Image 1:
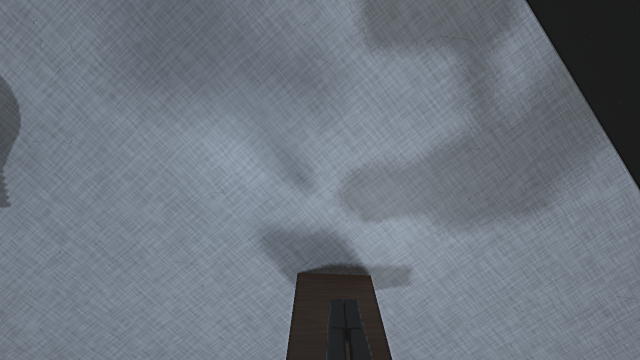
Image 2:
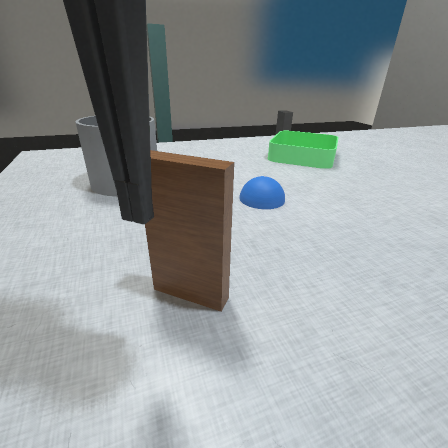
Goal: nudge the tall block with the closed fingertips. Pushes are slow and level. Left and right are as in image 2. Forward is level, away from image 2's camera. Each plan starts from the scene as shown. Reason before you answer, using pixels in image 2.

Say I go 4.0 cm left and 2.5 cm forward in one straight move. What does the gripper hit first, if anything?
Path of the gripper's tip: [138, 218] to [68, 192]
Height above the table: 7.7 cm to 7.7 cm
Nothing is in the way.
Answer: Nothing

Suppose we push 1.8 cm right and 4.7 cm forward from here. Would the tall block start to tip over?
Center of mass: [187, 235]
Path: [138, 218] to [192, 178]
The push is 7.7 cm up, and the edge of the base is 0.6 cm past the center of mass.
Tipping takes table friction over about 0.1, and most tables have more.
Answer: Yes.
